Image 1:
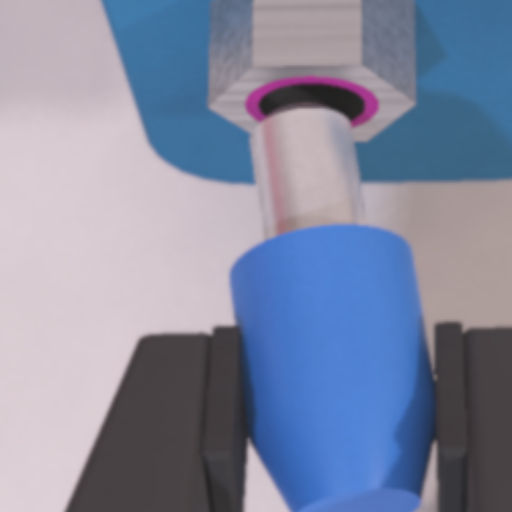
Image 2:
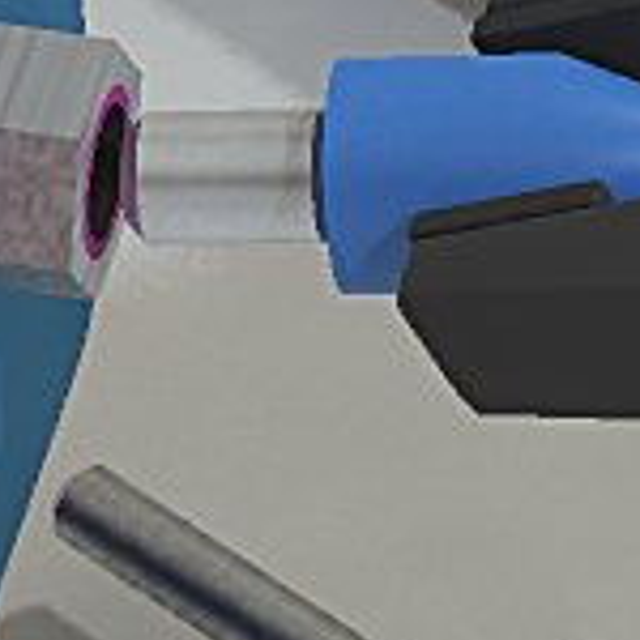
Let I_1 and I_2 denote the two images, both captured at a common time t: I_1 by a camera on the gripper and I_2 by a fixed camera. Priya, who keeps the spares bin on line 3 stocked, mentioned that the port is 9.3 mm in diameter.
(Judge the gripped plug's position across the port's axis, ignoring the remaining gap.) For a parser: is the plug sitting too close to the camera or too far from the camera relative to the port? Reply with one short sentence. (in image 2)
It is too close to the camera.

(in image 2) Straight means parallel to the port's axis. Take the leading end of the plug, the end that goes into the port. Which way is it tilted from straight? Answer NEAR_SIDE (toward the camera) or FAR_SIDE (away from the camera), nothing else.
NEAR_SIDE

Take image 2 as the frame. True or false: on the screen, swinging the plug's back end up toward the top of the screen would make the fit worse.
True

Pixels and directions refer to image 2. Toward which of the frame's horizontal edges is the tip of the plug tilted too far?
Toward the bottom edge

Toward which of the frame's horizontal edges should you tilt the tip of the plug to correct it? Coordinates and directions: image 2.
Toward the top edge
